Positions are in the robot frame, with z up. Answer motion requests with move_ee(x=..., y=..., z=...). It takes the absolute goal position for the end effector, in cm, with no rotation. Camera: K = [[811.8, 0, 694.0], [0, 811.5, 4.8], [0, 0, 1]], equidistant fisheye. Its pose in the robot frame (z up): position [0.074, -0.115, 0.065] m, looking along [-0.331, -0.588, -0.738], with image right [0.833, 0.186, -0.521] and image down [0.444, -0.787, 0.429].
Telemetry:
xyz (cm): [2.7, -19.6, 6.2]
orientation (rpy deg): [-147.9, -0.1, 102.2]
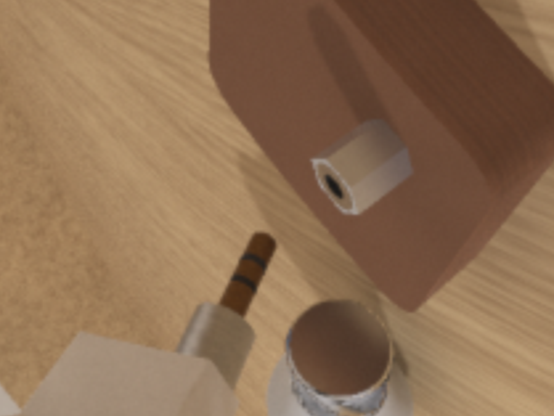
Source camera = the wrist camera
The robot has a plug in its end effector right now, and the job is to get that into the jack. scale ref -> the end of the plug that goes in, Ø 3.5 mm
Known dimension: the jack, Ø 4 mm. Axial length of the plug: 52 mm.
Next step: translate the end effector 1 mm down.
move_ee(x=2.7, y=-19.6, z=6.1)
